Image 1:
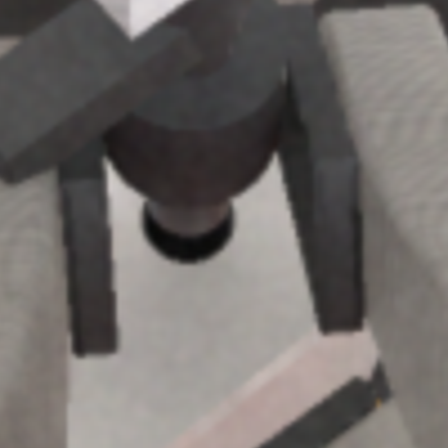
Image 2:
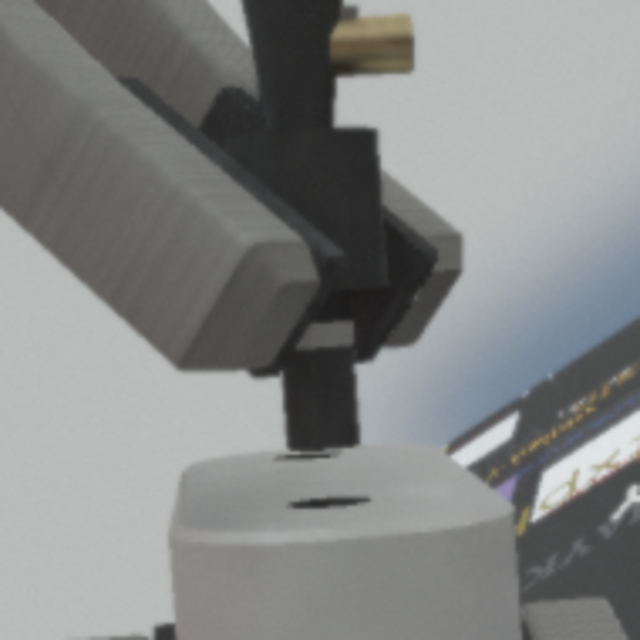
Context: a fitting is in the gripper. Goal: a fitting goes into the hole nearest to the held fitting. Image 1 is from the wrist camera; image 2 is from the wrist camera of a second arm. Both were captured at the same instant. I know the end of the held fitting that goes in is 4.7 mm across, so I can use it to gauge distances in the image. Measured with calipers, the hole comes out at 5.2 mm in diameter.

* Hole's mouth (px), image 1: (188, 218)
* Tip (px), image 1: (188, 197)
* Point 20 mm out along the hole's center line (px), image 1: (191, 66)
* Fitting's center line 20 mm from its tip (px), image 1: (192, 37)
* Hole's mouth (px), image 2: (329, 502)
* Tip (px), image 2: (323, 447)
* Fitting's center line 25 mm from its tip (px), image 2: (295, 45)
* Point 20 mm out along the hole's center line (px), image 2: (306, 183)
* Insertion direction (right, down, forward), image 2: [0.07, 1.00, 0.07]
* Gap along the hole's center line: 0.3 cm
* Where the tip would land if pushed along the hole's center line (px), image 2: (327, 502)
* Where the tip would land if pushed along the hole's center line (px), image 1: (188, 221)
